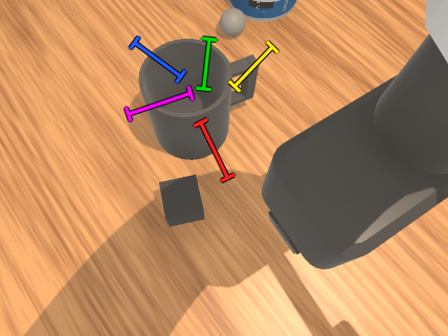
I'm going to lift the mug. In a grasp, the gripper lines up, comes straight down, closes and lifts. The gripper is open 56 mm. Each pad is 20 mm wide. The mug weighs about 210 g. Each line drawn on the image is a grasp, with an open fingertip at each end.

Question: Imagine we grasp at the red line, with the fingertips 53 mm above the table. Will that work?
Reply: Yes.
